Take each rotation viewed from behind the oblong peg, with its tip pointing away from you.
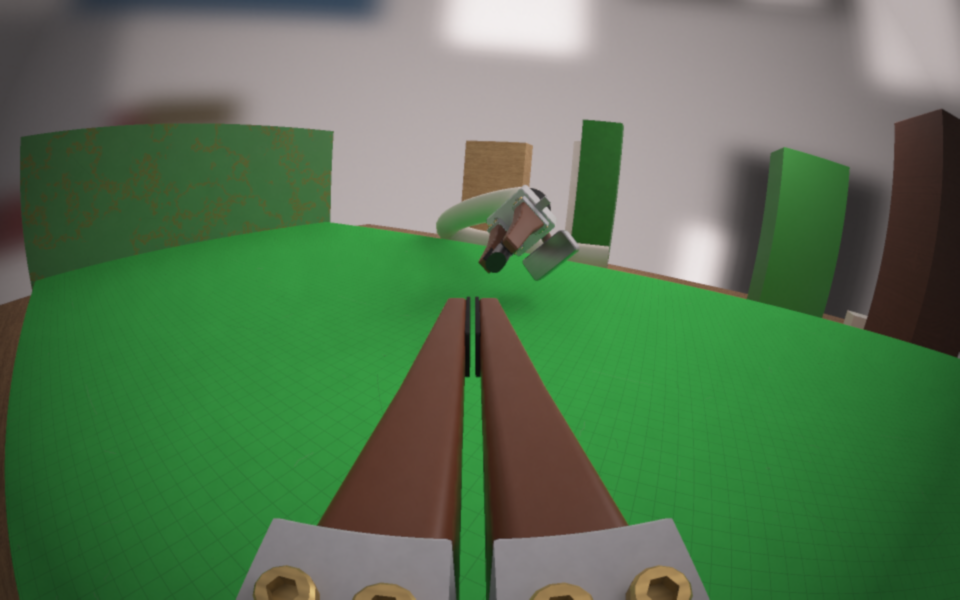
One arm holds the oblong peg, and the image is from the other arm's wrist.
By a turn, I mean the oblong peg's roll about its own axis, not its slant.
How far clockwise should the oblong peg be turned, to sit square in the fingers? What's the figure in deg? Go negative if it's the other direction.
-8
